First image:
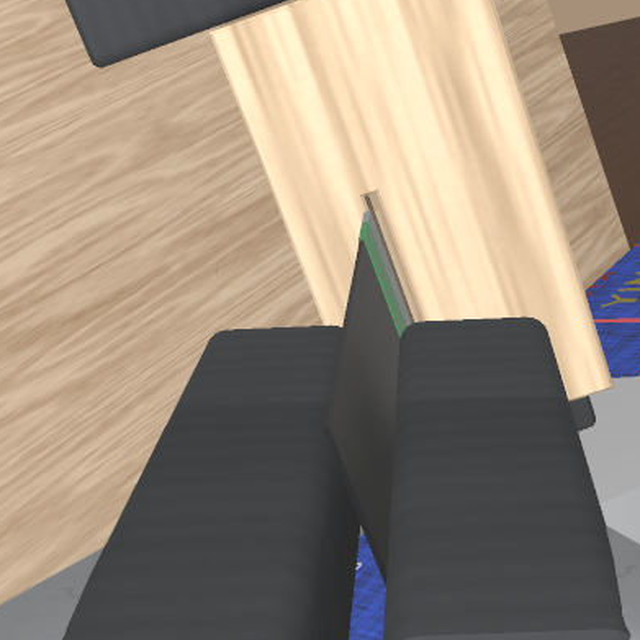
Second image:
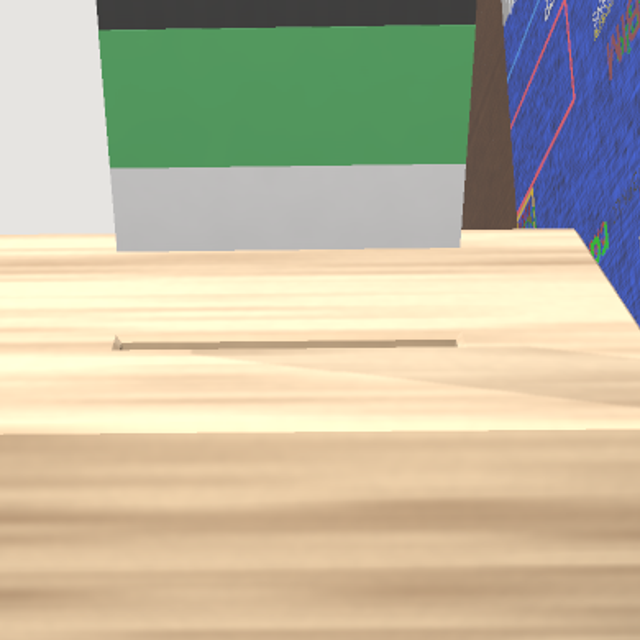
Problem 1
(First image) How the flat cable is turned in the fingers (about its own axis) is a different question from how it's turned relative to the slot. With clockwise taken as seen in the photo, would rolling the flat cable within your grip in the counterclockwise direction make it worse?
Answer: Yes
